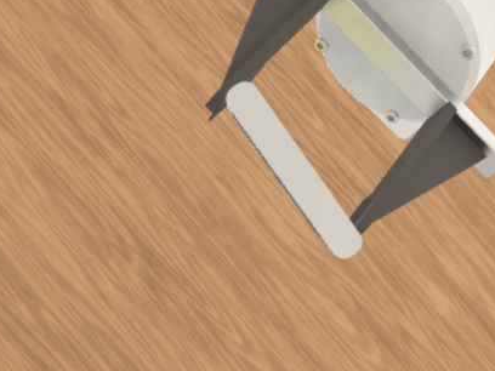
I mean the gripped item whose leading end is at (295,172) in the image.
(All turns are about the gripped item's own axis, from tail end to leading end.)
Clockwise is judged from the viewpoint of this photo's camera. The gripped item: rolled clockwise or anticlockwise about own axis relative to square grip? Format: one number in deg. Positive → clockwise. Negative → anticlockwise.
11
